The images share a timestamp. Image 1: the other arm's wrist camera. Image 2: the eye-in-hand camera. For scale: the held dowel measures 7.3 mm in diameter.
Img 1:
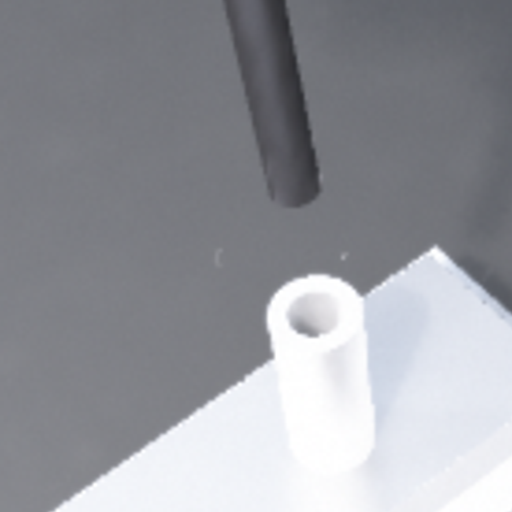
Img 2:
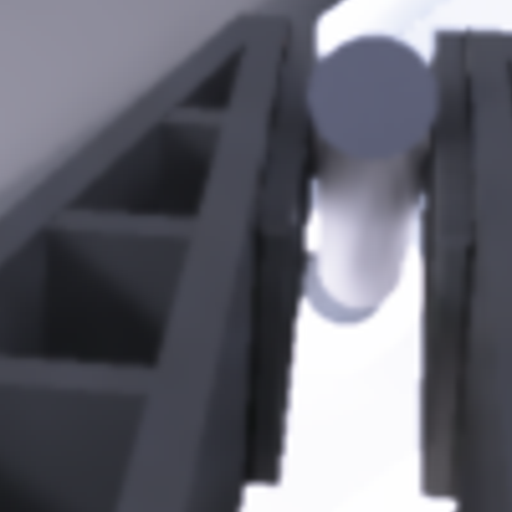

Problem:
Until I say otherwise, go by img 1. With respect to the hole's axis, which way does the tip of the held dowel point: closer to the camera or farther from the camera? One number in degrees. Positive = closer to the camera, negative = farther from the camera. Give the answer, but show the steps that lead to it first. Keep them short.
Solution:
If it were straight, the held dowel would be seen about 43° from end-on
It's seen about 46° from end-on
Its top leans 46 - 43 = 3° farther from the camera, so its tip points closer to the camera
Answer: 3
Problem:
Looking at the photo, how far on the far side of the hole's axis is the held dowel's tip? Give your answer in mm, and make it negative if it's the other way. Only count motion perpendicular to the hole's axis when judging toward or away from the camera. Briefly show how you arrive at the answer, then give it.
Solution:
Tip at (295, 188), hole at (314, 313)
Gap along the axis ≈ 28.6 mm
Pushed straight in, it lands at (314, 319)
Its miss has a component of 5.4 px closer to the camera
Scale that way ≈ 5.26 px/mm
Offset = 5.4 / 5.26 = 1.0 mm
Answer: -1.0
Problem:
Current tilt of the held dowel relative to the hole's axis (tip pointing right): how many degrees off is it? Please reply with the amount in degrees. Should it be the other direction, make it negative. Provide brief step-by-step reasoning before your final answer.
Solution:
Tip at (295, 188)
20 mm back along its center line: (270, 72)
If it were straight, that would be at (278, 77)
The difference has a component of 8.0 px left
At about 8.01 px/mm, that's 8.0 / 8.01 = 1.0 mm
Its top leans asin(1.0 / 20) = 3° that way, so its tip points right
Answer: 3
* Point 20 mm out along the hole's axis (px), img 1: (301, 224)
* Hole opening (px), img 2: (345, 281)
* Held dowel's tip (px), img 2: (363, 264)
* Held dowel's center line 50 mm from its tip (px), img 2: (369, 156)
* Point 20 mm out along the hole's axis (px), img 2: (358, 261)
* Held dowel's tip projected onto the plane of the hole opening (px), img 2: (344, 292)
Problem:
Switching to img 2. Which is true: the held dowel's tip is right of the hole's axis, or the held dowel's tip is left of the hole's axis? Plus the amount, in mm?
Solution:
Left, 0.1 mm
